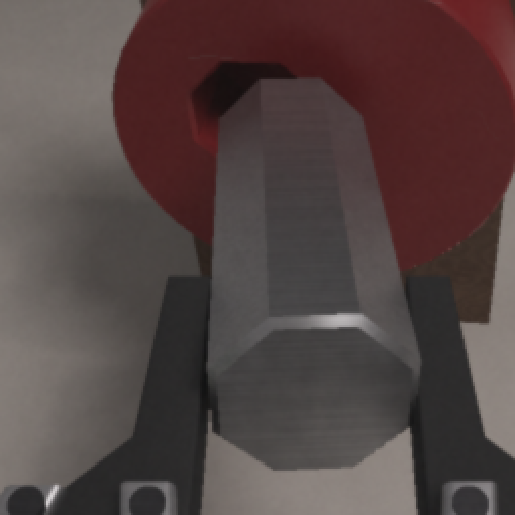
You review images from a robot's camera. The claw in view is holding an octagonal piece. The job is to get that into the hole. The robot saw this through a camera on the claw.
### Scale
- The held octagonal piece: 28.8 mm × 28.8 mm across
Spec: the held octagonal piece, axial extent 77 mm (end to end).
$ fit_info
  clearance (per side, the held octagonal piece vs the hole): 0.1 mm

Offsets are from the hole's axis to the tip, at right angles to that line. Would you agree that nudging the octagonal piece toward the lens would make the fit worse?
Yes

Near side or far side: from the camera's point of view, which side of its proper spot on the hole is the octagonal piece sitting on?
Near side

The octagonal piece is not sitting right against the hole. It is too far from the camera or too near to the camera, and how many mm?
Too near to the camera, by 5.8 mm.

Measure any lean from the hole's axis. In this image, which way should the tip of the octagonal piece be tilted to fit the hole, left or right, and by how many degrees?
Right, 8 degrees

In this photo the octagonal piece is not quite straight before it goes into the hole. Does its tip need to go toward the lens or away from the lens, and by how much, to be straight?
Toward the lens, 14°

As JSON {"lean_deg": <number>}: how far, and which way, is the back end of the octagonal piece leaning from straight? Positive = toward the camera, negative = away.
{"lean_deg": 14}

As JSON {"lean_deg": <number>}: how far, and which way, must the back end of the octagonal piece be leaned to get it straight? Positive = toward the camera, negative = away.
{"lean_deg": -14}

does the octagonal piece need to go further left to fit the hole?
yes

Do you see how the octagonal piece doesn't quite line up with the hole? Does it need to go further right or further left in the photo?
It needs to go further left.
